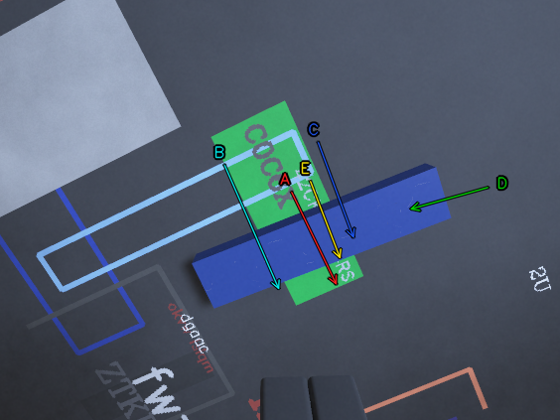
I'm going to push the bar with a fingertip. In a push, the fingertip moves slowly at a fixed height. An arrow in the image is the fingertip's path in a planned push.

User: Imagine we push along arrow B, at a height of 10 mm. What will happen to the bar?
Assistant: It slides, and turns counterclockwise by about 30° (seen from above).
